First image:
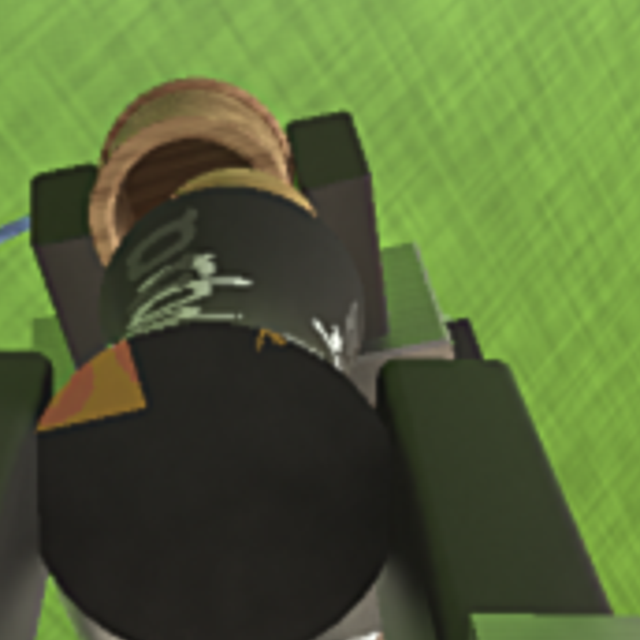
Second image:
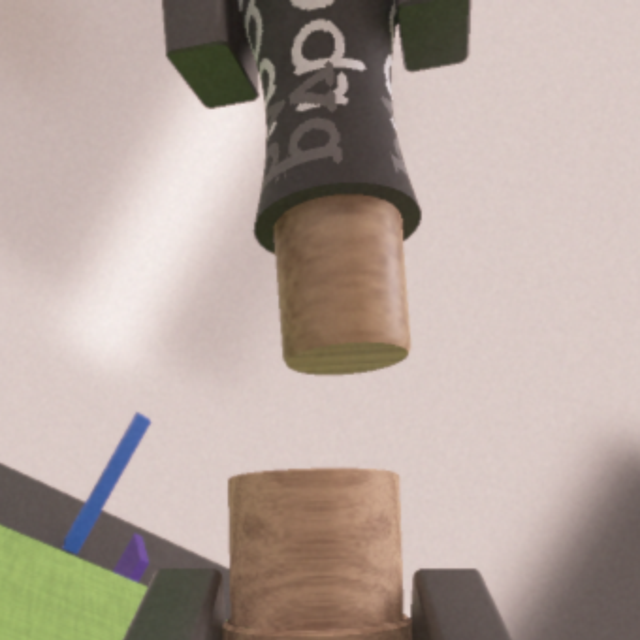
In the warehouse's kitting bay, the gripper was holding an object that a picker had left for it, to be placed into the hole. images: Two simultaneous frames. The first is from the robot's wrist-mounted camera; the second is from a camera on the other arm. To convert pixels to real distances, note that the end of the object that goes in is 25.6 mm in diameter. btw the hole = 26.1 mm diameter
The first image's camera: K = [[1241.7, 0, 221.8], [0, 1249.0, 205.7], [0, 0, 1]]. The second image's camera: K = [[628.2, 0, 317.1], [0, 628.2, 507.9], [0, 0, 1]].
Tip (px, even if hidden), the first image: [237, 251]
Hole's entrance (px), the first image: [191, 217]
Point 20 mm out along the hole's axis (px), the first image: [188, 251]
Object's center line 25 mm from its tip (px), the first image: [231, 310]
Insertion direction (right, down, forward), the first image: [0.00, -0.24, 0.97]
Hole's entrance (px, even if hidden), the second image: [313, 477]
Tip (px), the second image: [347, 360]
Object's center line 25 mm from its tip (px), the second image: [337, 236]
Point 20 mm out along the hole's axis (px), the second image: [310, 377]
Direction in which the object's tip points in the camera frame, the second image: [0.07, 1.00, -0.03]
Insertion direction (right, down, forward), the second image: [0.03, 1.00, -0.04]
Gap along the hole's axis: 23 mm
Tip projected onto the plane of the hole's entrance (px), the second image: [350, 475]
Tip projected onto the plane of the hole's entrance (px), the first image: [236, 213]
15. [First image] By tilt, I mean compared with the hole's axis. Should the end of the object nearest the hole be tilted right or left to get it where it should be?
left
